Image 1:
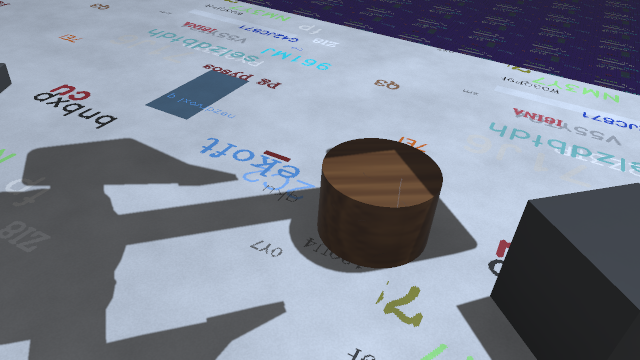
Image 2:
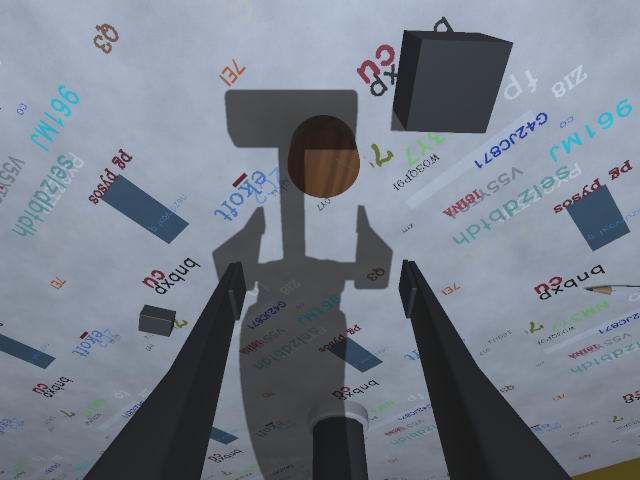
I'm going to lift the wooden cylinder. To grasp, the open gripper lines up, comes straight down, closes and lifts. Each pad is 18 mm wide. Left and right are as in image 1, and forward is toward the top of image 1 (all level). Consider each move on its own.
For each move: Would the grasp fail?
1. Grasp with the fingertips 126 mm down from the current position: No.
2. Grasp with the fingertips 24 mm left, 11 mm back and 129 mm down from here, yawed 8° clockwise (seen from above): Yes.
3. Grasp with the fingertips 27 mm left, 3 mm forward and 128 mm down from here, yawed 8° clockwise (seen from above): Yes.
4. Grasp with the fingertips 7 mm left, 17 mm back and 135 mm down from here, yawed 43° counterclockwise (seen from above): No.
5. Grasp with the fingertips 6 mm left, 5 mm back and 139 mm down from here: No.
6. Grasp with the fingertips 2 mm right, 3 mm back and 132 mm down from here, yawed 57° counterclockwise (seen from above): No.
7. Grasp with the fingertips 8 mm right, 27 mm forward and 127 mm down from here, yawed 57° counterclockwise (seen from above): Yes.
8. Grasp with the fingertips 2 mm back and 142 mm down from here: No.
